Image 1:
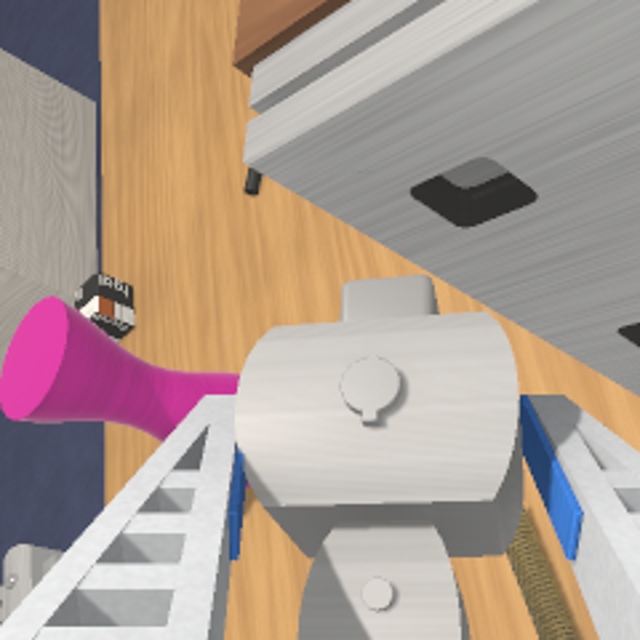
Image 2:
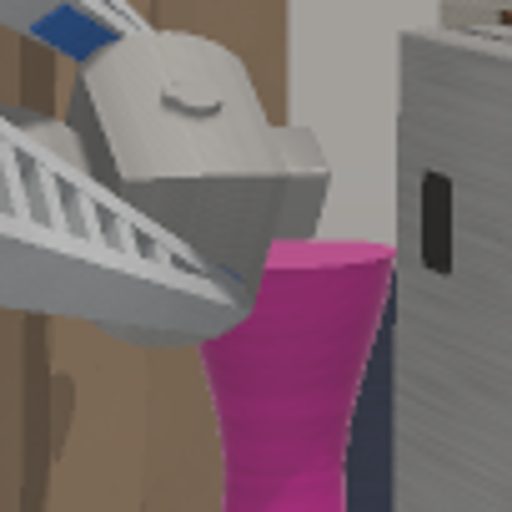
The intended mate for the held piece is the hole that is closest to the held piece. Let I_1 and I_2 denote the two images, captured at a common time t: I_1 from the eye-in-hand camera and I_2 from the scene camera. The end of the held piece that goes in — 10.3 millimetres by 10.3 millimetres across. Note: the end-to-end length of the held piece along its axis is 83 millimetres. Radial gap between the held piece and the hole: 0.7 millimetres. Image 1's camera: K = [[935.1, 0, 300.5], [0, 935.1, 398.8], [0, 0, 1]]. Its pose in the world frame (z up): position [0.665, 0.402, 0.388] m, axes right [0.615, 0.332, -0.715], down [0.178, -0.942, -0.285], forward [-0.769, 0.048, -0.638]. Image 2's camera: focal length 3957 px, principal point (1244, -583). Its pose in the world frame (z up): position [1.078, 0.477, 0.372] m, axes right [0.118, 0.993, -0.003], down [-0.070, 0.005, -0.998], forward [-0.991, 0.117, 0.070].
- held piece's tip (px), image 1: (392, 299)
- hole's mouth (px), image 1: (473, 194)
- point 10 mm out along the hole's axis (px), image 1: (472, 271)
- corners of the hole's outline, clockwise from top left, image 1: (402, 191), (485, 153), (544, 198), (463, 230)
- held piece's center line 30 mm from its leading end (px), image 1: (389, 556)
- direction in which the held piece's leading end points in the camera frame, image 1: [0.05, -0.91, 0.41]
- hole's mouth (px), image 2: (437, 222)
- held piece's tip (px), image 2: (311, 182)
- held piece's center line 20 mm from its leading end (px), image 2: (147, 188)
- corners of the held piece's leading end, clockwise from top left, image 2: (309, 124), (331, 175), (313, 241), (291, 189)
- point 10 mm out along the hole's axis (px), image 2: (355, 228)
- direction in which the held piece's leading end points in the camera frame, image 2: [0.84, 0.07, 0.54]
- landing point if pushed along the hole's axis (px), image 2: (417, 175)
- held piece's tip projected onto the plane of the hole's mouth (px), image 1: (396, 200)
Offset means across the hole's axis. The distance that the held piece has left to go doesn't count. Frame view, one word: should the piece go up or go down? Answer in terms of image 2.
down
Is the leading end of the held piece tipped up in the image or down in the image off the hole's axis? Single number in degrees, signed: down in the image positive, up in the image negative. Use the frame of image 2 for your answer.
1
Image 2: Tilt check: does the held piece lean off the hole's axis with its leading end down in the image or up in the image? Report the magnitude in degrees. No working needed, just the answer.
down, 1 degree
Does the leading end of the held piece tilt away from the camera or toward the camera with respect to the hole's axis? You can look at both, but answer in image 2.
away
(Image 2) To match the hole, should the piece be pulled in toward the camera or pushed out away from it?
Pulled in
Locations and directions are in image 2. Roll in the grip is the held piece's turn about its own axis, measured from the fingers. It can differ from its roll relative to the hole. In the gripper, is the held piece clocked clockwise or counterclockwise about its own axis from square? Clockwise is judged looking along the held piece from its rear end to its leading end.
counterclockwise
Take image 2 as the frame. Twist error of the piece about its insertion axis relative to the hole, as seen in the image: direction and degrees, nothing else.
clockwise 32°
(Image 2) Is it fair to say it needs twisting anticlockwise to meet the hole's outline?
Yes
